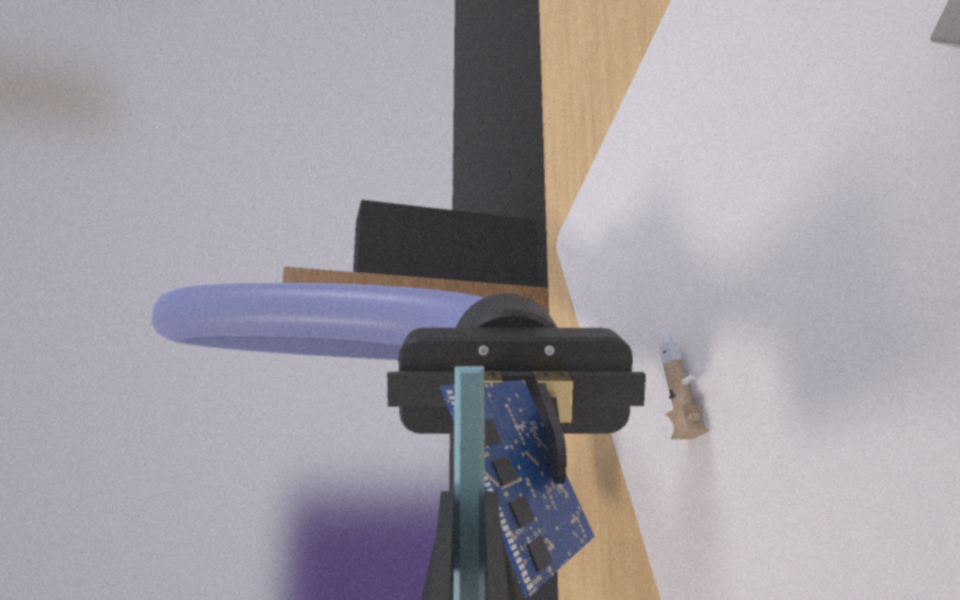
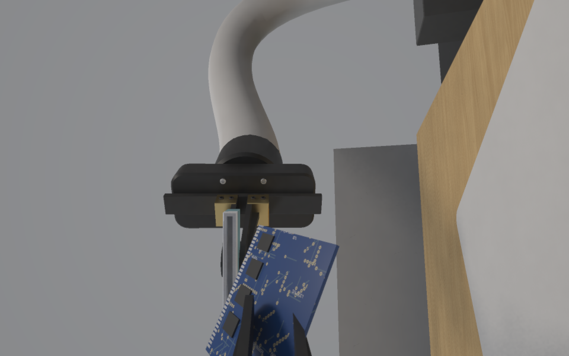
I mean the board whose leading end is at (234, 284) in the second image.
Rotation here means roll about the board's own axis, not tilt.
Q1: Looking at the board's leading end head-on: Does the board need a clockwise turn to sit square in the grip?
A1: yes
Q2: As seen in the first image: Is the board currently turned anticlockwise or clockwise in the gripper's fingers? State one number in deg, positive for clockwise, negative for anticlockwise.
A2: -26
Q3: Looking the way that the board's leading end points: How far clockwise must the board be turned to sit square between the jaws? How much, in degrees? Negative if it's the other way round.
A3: -26
